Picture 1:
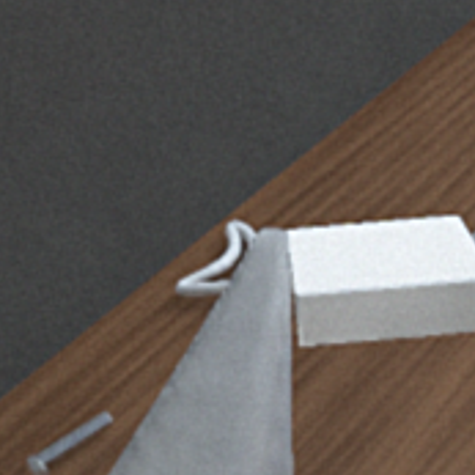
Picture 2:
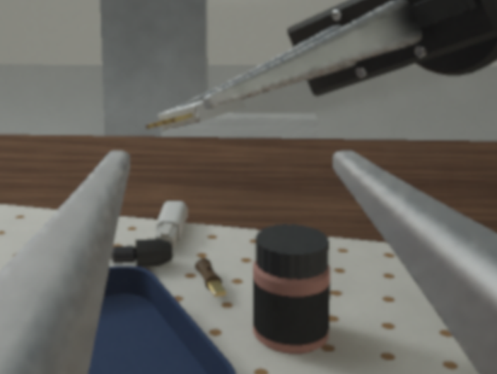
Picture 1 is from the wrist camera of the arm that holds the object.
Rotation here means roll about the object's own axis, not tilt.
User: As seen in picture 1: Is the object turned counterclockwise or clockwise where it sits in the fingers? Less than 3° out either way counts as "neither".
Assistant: counterclockwise

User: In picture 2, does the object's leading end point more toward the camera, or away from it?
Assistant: toward

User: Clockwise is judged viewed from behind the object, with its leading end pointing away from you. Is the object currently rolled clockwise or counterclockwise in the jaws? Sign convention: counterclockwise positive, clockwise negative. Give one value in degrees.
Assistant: 4

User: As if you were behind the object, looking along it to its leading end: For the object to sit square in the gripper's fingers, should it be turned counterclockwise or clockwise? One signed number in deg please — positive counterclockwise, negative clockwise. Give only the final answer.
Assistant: -4

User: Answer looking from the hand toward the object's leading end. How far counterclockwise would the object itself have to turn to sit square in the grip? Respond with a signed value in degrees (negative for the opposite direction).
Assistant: -4
